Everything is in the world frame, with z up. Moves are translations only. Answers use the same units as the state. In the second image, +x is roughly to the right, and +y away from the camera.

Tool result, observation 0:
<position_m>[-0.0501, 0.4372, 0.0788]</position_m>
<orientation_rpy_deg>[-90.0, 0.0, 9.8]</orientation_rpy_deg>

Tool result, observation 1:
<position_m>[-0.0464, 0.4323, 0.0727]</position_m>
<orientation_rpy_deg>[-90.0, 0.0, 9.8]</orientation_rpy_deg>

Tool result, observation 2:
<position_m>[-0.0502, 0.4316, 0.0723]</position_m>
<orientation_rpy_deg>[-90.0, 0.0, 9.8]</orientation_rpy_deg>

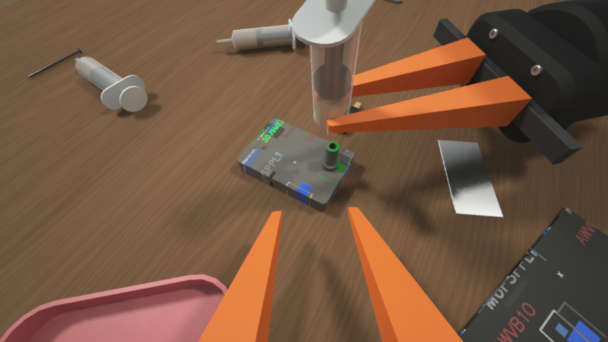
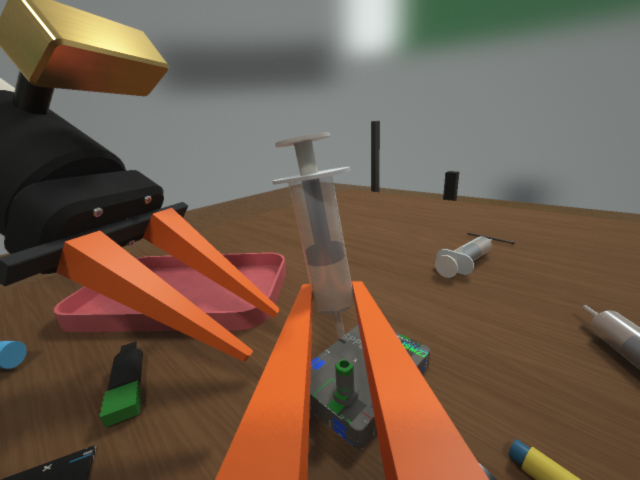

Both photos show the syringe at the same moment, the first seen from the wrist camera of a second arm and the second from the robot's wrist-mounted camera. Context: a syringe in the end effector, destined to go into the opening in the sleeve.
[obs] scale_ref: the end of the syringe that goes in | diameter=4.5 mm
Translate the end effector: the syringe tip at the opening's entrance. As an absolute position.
[-0.0490, 0.4286, 0.0580]
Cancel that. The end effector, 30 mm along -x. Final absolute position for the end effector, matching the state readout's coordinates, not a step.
[-0.0802, 0.4316, 0.0723]
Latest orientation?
[-90.0, 0.0, 9.8]
